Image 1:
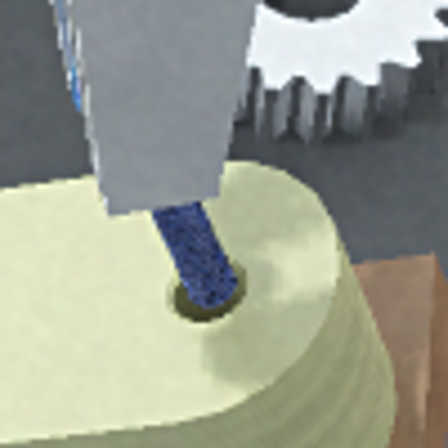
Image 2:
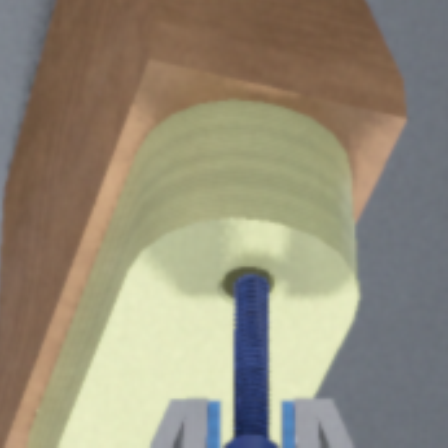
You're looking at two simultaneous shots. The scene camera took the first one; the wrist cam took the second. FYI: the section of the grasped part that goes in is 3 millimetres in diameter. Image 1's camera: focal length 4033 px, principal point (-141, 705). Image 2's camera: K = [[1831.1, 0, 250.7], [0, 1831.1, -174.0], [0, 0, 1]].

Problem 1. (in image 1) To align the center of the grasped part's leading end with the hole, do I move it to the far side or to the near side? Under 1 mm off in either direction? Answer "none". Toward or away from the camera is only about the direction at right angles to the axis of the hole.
none
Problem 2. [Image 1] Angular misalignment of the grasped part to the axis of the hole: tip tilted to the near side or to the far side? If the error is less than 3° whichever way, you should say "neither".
neither
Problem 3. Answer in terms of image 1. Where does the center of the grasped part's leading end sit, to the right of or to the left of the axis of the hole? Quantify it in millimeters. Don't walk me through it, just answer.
0 mm
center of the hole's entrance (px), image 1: (206, 289)
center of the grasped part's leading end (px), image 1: (213, 288)
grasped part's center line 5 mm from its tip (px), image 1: (188, 236)
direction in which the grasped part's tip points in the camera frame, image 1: [0.36, 0.53, 0.77]
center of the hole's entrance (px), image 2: (248, 287)
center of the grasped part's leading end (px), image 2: (251, 285)
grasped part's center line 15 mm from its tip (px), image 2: (251, 438)
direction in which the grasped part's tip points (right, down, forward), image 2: [0.00, -0.58, 0.82]
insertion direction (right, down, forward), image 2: [0.00, -0.57, 0.82]
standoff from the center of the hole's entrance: 0 mm
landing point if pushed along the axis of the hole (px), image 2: (251, 284)
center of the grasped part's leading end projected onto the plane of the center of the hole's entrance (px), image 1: (214, 290)
